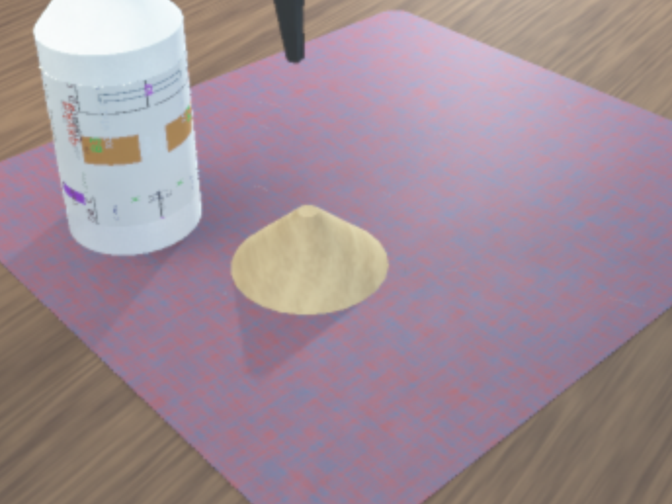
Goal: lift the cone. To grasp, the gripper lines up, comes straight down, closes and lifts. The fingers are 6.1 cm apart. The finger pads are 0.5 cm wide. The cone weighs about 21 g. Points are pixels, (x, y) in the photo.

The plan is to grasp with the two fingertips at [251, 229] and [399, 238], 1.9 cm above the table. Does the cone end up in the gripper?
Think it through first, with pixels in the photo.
Way in: clear.
The fingers overlap it by 0.8 cm from their tips.
They meet a corner or a slope.
That's too steep for friction to hold.
Answer: No.
